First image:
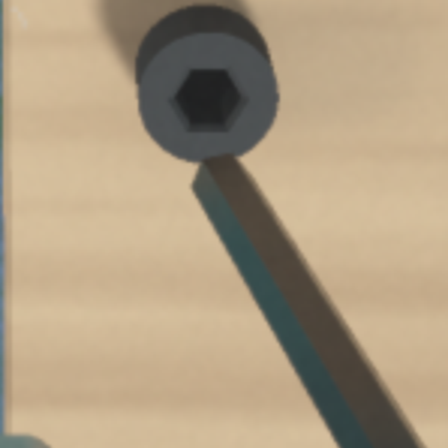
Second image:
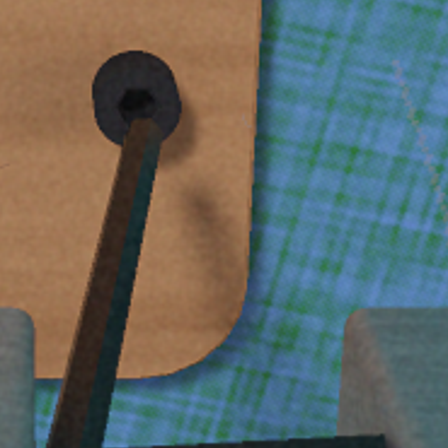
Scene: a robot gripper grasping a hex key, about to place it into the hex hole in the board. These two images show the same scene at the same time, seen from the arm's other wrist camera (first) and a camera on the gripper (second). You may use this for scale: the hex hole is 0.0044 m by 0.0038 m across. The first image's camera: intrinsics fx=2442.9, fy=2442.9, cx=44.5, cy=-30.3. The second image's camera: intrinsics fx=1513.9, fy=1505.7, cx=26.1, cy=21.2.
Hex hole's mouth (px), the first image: [208, 99]
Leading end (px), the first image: [219, 179]
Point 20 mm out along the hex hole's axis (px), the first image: [231, 227]
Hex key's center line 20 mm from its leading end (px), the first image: [306, 322]
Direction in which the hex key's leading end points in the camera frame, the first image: [-0.16, -0.30, 0.94]
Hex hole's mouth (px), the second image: [137, 109]
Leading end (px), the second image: [144, 133]
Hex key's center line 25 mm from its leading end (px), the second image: [117, 252]
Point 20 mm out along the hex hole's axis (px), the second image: [153, 189]
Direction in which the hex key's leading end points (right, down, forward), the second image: [0.16, -0.32, 0.93]
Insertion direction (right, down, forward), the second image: [0.00, -0.31, 0.95]
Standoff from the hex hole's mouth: 9.9 mm
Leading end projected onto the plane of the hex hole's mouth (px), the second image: [137, 97]
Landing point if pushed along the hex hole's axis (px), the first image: [209, 118]
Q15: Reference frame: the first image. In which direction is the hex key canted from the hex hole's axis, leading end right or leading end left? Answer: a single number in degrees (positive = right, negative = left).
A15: -9
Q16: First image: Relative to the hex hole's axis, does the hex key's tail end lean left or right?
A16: Right
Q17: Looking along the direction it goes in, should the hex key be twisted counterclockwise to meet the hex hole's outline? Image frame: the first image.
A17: No.
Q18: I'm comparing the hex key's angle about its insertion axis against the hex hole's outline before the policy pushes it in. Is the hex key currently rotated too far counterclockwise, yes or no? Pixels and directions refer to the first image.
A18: Yes.
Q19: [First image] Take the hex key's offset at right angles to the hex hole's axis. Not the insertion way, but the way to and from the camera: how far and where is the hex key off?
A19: 1.3 mm too far from the camera
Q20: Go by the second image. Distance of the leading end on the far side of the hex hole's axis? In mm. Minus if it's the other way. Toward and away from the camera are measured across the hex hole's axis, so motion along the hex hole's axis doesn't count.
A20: -1.3
